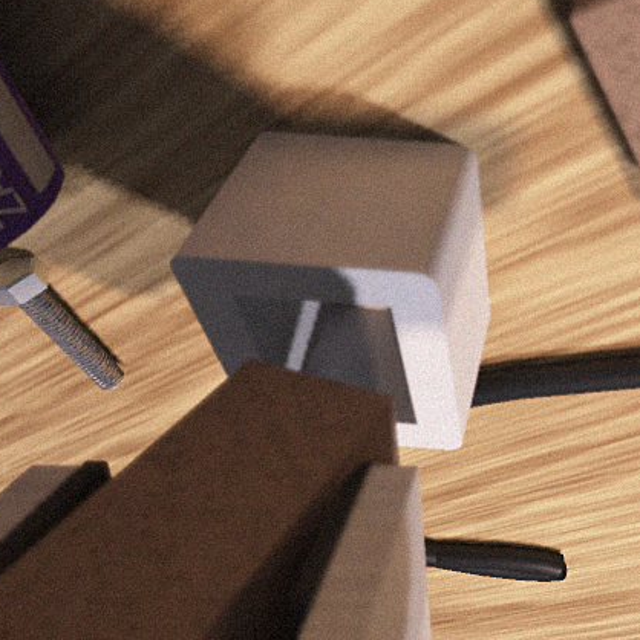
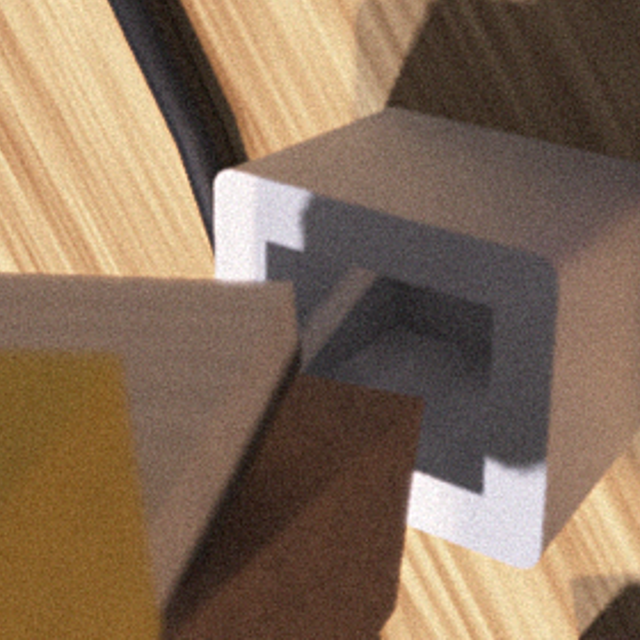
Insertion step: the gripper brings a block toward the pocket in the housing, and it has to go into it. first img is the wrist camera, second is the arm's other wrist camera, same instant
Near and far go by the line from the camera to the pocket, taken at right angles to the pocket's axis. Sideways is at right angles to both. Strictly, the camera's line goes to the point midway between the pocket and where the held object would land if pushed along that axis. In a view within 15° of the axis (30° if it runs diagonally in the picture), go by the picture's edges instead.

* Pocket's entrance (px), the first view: (333, 365)
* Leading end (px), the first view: (334, 451)
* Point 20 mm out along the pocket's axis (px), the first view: (276, 507)
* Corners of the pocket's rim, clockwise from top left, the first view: (232, 295), (391, 307), (417, 424), (286, 414)
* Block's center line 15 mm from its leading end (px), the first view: (251, 552)
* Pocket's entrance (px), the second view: (372, 366)
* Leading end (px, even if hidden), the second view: (277, 473)
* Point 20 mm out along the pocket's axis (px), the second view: (209, 485)
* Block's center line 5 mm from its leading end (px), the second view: (246, 498)
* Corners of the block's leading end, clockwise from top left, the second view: (163, 349), (420, 400), (393, 600), (140, 543)
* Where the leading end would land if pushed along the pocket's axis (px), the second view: (368, 402)
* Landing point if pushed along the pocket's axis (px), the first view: (364, 370)
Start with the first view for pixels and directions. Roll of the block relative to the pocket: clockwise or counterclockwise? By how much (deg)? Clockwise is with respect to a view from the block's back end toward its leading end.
0°
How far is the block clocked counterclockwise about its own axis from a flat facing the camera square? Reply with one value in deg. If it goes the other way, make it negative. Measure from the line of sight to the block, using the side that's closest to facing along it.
33
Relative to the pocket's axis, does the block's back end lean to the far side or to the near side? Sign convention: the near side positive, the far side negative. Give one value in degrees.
7
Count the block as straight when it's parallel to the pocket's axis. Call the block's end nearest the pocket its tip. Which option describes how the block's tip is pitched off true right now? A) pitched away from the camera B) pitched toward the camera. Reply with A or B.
A
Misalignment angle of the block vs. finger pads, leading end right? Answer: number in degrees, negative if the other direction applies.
18
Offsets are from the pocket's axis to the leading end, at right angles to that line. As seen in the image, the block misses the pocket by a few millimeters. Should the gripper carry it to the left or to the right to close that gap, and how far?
To the left, 3.9 mm
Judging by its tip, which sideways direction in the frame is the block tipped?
Right
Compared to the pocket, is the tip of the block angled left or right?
Right.
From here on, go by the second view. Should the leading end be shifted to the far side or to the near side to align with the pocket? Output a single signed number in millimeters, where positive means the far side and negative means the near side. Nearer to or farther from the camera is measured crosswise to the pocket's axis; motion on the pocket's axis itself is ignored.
-3.2
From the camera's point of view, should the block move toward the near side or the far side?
Toward the near side.
